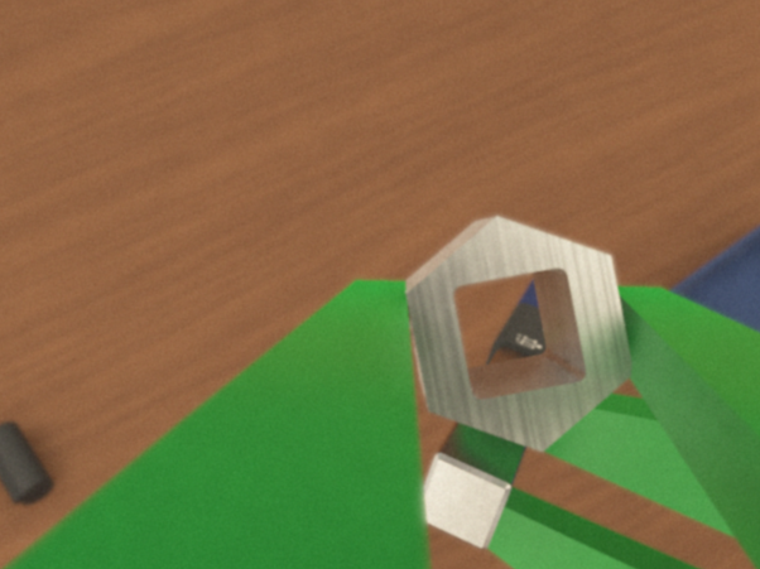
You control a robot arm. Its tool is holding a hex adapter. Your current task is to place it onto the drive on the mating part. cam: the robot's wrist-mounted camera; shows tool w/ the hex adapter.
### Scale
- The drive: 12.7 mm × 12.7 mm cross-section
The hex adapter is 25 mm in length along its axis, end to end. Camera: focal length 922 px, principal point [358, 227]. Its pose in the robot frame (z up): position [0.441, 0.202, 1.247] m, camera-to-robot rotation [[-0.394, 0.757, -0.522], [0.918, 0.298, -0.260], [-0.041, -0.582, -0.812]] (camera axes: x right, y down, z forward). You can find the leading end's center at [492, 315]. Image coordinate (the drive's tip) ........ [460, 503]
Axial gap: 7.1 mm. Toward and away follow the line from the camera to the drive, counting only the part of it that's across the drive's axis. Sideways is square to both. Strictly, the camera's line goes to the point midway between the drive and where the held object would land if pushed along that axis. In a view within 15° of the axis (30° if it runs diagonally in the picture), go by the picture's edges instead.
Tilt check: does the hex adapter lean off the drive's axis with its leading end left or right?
Left
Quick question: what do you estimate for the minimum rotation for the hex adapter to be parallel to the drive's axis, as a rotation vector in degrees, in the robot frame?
[9, 17, -10]
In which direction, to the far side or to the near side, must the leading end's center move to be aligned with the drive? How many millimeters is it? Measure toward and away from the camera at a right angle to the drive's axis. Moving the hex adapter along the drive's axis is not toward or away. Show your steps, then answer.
Leading end at [492, 315], drive at [460, 503]
Gap along the axis ≈ 7.1 mm
Pushed straight on, it lands at [502, 302]
Its miss has a component of 195.5 px to the near side
Scale that way ≈ 5.98 px/mm
Offset = 195.5 / 5.98 = 32.7 mm
So: Far side, 32.7 mm
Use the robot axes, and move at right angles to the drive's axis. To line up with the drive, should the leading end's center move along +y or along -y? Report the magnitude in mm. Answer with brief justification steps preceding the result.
Move right ≈ 8.9 mm, along [0.12, 0.98, -0.14]
Move to the far side ≈ 32.7 mm, along [0.64, -0.19, -0.74]
y: 8.9 × 0.98 + 32.7 × -0.19 = 2.5 mm
So: +y, 2.5 mm
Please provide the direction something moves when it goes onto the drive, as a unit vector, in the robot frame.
[-0.76, 0.00, -0.65]
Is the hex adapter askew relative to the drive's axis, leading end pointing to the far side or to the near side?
Far side
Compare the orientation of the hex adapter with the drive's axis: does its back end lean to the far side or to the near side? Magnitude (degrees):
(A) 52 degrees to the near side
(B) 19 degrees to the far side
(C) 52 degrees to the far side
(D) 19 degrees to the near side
D
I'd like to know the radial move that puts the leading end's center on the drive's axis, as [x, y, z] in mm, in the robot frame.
[22.1, 2.6, -25.6]
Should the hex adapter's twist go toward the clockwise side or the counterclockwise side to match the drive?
clockwise
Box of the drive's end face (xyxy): [417, 459, 505, 548]
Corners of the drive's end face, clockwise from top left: [438, 459], [505, 489], [481, 548], [417, 517]
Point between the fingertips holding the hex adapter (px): [504, 308]
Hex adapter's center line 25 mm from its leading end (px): [519, 333]
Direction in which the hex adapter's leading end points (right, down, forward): [0.03, 0.02, 1.00]
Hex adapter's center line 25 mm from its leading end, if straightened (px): [451, 376]
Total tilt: 21 degrees
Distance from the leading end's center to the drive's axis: 33.9 mm
